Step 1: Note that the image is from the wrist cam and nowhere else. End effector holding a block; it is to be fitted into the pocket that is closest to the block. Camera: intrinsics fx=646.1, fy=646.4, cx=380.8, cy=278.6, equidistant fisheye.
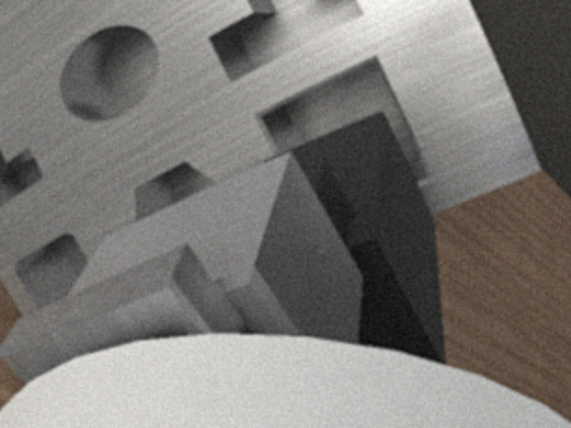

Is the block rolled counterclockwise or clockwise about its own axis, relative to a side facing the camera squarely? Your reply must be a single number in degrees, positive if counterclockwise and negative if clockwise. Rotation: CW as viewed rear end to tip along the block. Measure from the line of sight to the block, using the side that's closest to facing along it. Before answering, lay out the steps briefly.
Across its tip, its midline runs from (294, 211) to (409, 166)
Square to the camera, that would run from (287, 181) to (414, 197)
So it's rolled about 32° counterclockwise
So: 32

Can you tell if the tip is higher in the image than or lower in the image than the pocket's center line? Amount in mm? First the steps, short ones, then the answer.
Tip at (350, 189), pocket at (343, 146)
Gap along the axis ≈ 14.5 mm
Pushed straight in, it lands at (357, 175)
Its miss has a component of 28.8 px down in the image
Scale that way ≈ 3.77 px/mm
Offset = 28.8 / 3.77 = 7.6 mm
So: lower, 7.6 mm

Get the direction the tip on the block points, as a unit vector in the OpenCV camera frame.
[0.02, -0.59, 0.80]
